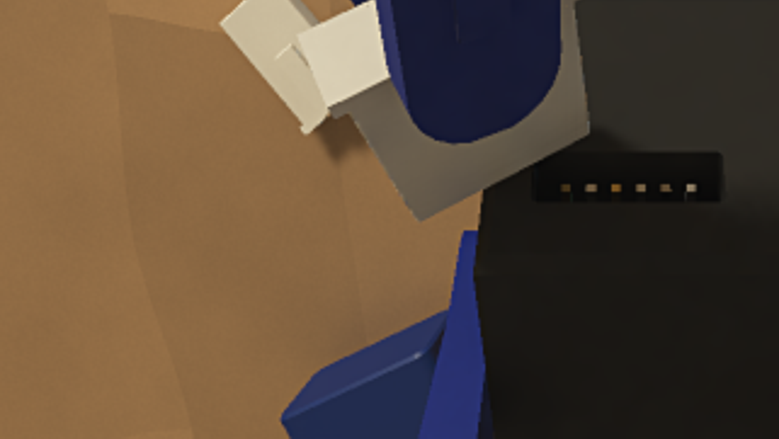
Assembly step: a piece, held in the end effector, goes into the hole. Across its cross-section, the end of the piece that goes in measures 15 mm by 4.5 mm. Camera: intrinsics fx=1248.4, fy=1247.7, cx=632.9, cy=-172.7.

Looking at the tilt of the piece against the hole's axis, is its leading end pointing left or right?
Right

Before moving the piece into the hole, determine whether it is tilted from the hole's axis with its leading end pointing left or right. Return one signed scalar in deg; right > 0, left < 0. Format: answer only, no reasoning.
2.6
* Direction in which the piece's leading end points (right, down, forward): [0.01, 0.53, 0.85]
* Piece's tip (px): (494, 153)
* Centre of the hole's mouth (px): (628, 176)

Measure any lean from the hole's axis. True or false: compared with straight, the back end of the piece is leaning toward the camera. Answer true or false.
true
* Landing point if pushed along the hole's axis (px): (496, 169)

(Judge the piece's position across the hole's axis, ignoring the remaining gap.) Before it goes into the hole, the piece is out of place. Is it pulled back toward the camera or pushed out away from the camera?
Pushed out

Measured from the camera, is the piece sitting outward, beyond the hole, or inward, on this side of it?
Outward

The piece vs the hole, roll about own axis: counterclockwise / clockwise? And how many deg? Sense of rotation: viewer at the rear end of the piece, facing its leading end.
Counterclockwise, 28.0 degrees

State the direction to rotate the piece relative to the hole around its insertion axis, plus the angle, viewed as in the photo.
clockwise, 28.0°
